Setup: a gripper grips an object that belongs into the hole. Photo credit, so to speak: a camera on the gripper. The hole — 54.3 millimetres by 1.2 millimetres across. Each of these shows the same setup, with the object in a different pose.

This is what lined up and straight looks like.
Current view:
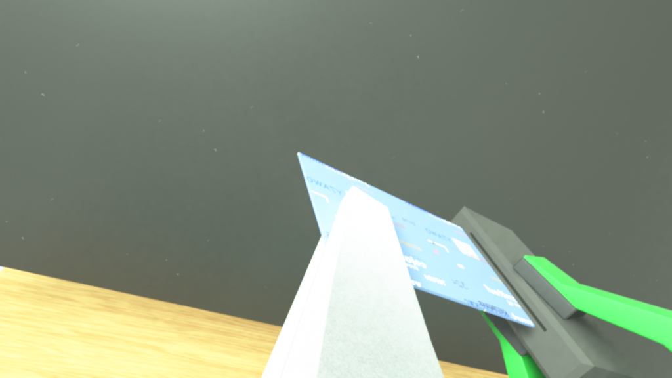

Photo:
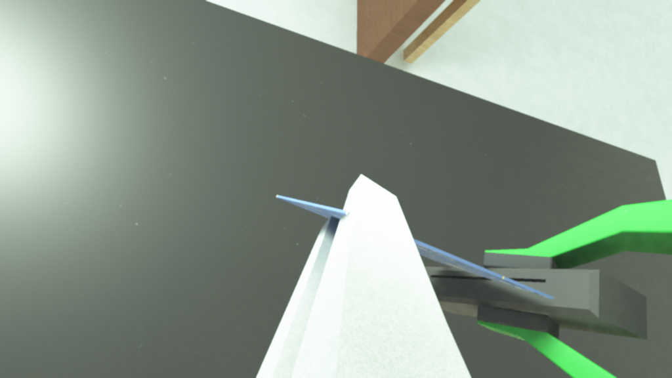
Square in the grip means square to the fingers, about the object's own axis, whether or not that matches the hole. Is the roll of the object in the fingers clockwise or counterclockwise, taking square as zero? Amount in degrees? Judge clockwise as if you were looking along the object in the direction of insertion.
31.6° counterclockwise
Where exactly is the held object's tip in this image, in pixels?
[490, 278]
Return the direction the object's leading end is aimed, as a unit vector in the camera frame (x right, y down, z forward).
[0.82, 0.36, 0.44]
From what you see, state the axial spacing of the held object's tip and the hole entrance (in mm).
3

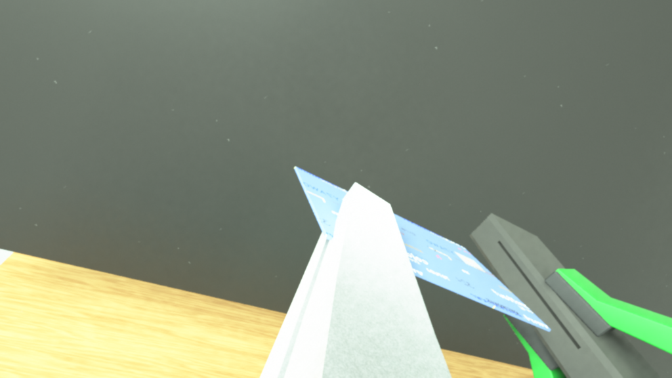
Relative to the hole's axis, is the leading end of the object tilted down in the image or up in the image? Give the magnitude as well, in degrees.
2.5° down
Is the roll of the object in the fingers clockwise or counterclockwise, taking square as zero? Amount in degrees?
10.6° counterclockwise
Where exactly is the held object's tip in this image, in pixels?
[500, 283]
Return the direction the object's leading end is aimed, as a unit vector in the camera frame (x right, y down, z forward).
[0.84, 0.40, 0.37]
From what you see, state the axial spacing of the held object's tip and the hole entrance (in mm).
17

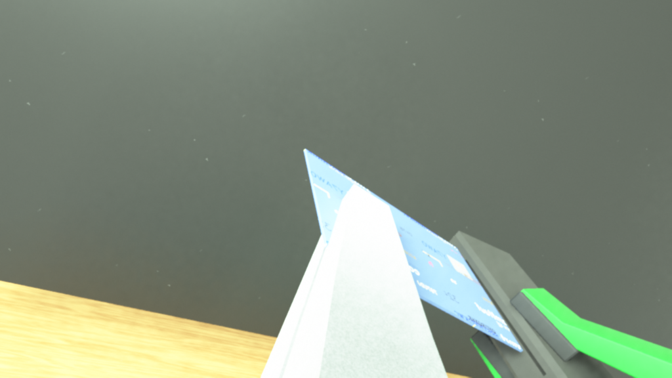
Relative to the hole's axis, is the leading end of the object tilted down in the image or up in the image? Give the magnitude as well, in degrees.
7.8° down
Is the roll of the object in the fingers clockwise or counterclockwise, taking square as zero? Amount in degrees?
0.2° counterclockwise
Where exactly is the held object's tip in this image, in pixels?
[484, 292]
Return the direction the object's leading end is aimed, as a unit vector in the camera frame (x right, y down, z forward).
[0.76, 0.48, 0.44]
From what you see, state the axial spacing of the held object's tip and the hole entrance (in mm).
2

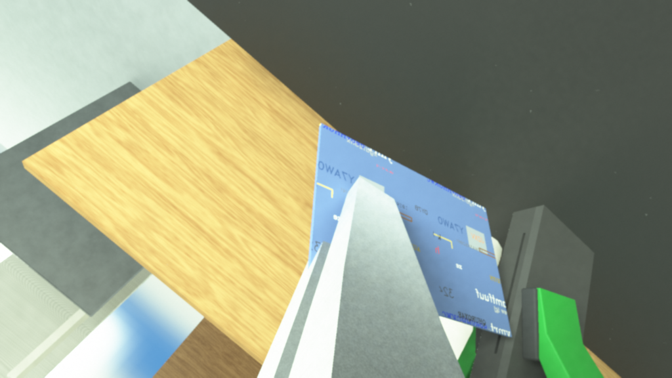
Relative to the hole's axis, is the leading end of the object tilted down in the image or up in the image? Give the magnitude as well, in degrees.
11.8° up
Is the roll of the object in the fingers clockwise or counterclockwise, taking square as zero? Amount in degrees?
25.8° clockwise
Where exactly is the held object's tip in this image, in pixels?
[496, 267]
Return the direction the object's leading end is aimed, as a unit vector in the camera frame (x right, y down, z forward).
[0.81, 0.36, 0.46]
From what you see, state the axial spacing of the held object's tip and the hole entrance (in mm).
10

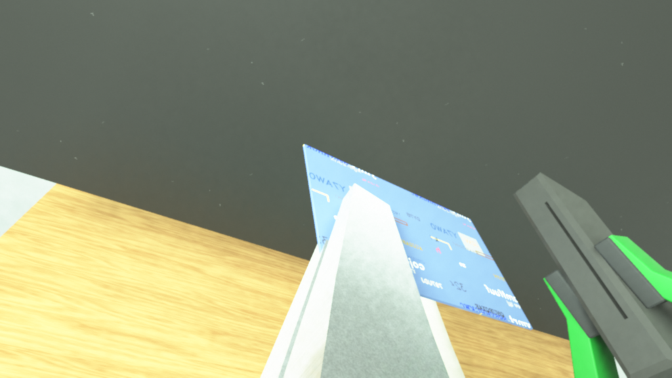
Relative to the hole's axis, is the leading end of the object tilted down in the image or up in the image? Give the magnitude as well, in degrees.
0.6° up
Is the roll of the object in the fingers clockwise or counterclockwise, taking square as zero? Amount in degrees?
7.4° clockwise
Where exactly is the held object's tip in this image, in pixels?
[497, 267]
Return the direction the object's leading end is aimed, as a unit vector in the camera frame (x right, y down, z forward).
[0.83, 0.34, 0.45]
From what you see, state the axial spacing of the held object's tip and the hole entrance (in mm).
18

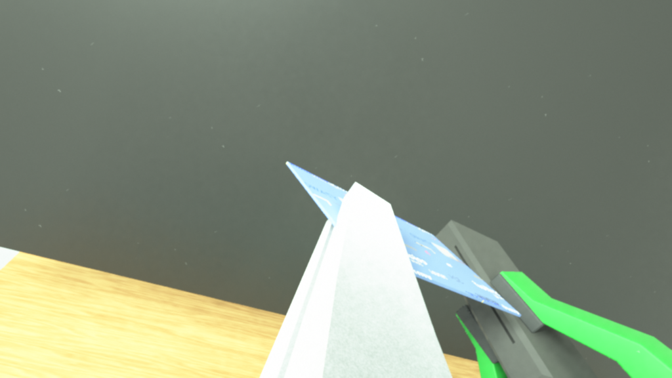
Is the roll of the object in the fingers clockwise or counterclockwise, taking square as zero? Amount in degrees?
9.8° counterclockwise
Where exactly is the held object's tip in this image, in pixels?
[471, 270]
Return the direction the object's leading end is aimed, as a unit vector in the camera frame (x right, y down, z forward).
[0.73, 0.37, 0.58]
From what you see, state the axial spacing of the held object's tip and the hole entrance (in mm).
13

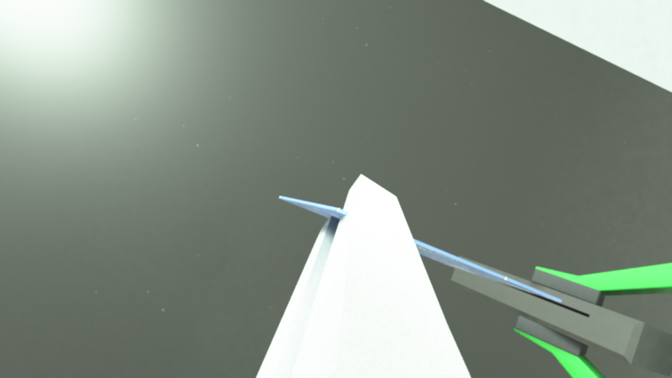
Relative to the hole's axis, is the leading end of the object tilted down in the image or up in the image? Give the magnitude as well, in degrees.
0.0°
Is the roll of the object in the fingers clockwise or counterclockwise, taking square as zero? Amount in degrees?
31.3° counterclockwise
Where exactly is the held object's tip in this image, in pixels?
[498, 280]
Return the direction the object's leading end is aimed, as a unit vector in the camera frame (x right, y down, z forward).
[0.85, 0.37, 0.38]
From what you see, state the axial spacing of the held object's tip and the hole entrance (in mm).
33
